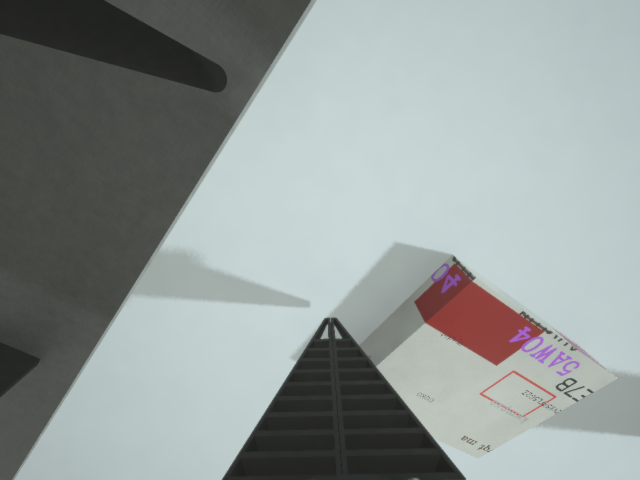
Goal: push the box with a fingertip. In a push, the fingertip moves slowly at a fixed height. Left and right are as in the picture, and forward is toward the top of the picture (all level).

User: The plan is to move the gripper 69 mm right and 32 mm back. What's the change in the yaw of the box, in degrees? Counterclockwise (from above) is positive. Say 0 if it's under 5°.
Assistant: 0
